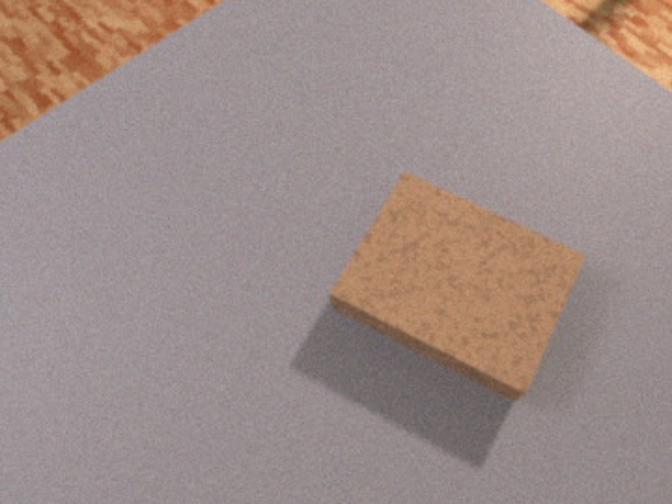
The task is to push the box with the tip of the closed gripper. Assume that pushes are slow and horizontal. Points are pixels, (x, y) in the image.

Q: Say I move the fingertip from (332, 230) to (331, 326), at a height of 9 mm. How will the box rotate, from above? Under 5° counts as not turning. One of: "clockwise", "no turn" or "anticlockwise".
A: anticlockwise

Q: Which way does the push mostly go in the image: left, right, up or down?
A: down
